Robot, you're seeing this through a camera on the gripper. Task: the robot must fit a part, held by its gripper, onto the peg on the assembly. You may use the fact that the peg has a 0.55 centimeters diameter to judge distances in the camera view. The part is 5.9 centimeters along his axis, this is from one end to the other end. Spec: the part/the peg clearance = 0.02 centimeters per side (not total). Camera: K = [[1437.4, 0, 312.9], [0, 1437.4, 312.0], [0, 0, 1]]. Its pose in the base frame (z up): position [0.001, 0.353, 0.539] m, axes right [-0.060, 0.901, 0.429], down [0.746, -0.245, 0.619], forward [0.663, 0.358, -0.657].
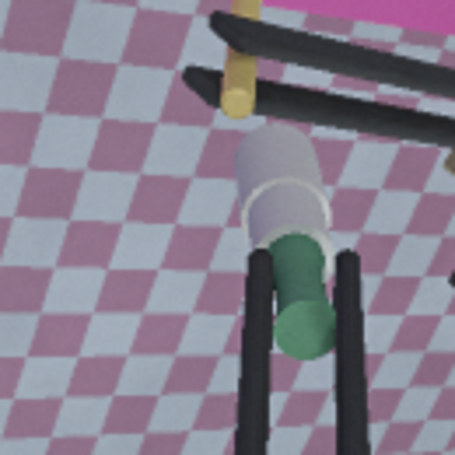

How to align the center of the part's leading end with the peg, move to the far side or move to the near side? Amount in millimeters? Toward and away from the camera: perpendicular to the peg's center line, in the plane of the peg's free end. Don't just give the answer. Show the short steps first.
Leading end at (275, 161), peg at (236, 106)
Gap along the axis ≈ 3.6 mm
Pushed straight on, it lands at (275, 151)
Its miss has a component of 41.7 px to the far side
Scale that way ≈ 5.47 px/mm
Offset = 41.7 / 5.47 = 7.6 mm
Answer: 7.6 mm to the near side
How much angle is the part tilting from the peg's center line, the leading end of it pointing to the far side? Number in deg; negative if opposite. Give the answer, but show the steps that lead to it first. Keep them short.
Leading end at (275, 161)
50 mm back along its center line: (301, 298)
If it were straight, that would be at (267, 341)
The difference has a component of 42.3 px to the near side
At about 6.15 px/mm, that's 42.3 / 6.15 = 6.9 mm
Its tail end leans asin(6.9 / 50) = 8° that way, so its leading end points to the far side
Answer: +8
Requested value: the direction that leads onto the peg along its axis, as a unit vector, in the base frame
[0.12, 0.43, -0.89]
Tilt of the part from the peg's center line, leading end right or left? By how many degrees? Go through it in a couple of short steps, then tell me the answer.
Leading end at (275, 161)
50 mm back along its center line: (301, 298)
If it were straight, that would be at (267, 341)
The difference has a component of 30.3 px right
At about 7.51 px/mm, that's 30.3 / 7.51 = 4.0 mm
Its tail end leans asin(4.0 / 50) = 5° that way, so its leading end points left
Answer: 5° left
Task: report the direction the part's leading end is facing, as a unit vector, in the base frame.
[0.25, 0.34, -0.90]
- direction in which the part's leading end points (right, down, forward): [-0.09, -0.45, 0.89]
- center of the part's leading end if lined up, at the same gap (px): (235, 116)
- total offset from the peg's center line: 10.2 mm
